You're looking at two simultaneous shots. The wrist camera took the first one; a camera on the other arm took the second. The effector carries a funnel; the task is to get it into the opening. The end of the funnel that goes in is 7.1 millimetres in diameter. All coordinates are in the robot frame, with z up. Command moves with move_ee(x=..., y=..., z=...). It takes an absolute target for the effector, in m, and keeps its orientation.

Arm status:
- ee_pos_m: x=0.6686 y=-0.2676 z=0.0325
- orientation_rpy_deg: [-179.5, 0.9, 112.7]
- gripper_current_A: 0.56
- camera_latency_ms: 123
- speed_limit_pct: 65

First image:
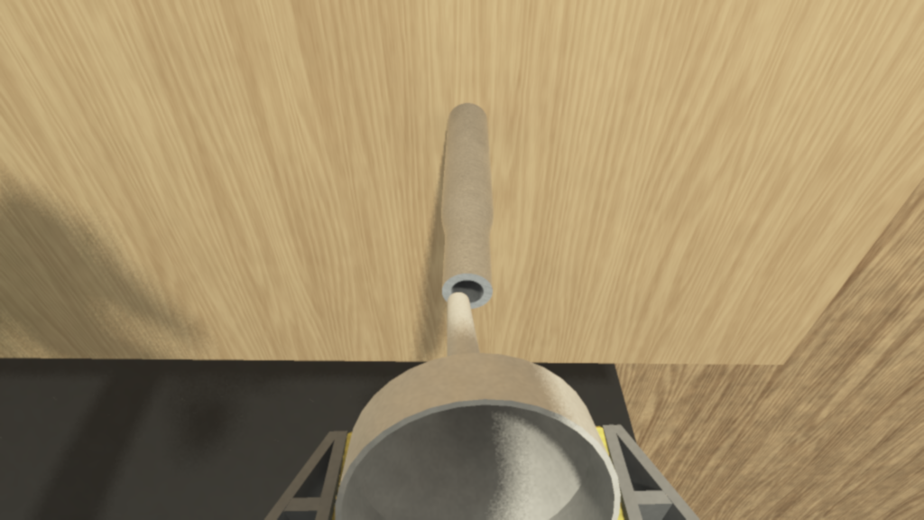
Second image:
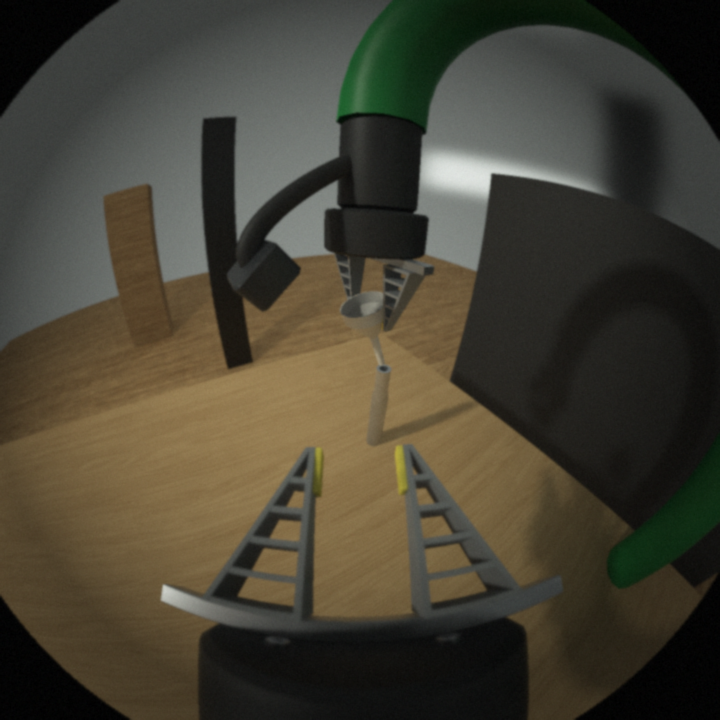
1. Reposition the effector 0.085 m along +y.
move_ee(x=0.6686, y=-0.1826, z=0.0325)
